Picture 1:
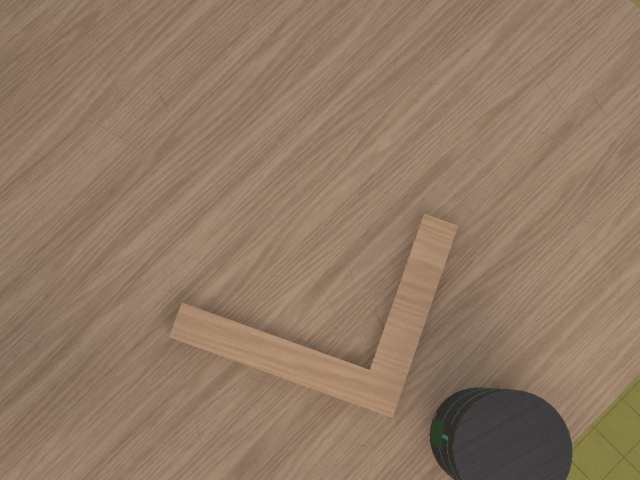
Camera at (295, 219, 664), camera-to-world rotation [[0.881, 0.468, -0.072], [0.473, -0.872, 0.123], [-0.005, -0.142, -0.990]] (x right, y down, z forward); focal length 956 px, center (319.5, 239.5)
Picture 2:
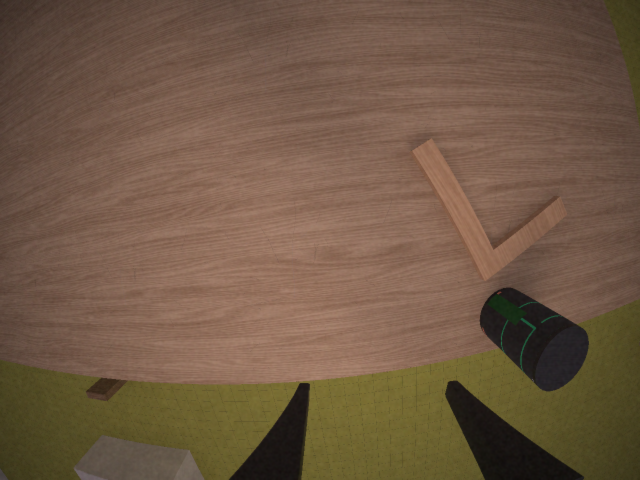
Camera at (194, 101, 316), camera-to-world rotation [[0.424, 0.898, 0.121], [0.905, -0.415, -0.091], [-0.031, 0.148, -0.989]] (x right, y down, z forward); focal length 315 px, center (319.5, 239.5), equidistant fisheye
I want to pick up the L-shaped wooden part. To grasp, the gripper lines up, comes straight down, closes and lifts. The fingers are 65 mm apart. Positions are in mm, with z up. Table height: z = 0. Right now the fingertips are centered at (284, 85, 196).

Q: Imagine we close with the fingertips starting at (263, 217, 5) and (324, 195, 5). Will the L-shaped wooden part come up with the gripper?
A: No.
